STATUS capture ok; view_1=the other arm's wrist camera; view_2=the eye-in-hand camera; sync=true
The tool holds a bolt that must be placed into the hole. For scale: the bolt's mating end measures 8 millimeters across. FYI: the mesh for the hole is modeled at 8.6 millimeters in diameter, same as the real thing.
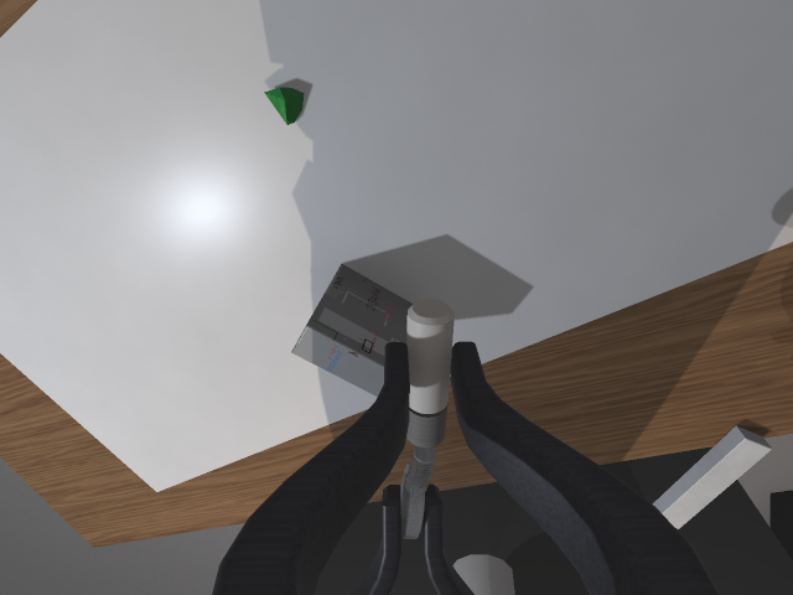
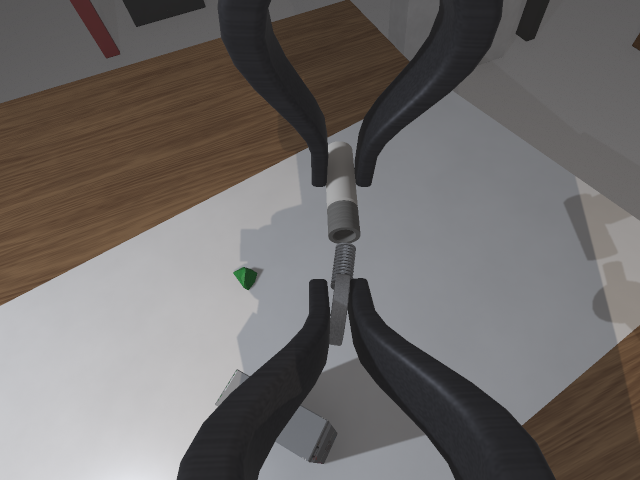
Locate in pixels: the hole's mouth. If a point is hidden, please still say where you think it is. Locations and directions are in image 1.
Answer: (425, 432)

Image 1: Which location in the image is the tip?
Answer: (425, 452)

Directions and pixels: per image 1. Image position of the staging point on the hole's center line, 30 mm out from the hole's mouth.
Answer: (422, 492)

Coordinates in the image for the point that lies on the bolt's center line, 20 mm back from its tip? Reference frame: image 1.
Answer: (414, 491)

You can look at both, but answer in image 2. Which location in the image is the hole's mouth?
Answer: (344, 236)

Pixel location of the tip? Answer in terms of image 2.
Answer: (345, 247)

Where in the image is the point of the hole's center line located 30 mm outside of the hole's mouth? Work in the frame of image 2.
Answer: (349, 308)

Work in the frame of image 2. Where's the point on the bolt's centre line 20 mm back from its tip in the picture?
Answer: (340, 296)

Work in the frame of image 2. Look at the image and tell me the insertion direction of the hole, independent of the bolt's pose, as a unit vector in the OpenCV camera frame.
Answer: [-0.04, -0.87, 0.49]

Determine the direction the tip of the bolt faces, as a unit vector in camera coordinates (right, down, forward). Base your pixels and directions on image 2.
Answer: [0.12, -0.87, 0.48]

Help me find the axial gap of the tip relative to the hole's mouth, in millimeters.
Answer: 6.5

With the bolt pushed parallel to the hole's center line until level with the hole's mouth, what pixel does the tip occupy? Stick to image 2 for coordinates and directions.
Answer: (344, 232)

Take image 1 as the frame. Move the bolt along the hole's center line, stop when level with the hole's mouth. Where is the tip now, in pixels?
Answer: (426, 438)

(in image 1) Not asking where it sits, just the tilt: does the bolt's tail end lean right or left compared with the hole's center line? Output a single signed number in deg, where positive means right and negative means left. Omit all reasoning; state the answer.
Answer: -9

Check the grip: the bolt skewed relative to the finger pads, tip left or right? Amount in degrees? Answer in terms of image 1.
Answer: 9 deg right

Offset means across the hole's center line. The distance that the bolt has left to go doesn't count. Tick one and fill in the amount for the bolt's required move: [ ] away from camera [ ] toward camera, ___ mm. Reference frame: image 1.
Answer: Away from camera, 2.6 mm

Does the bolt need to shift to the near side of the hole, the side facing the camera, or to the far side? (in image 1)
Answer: far
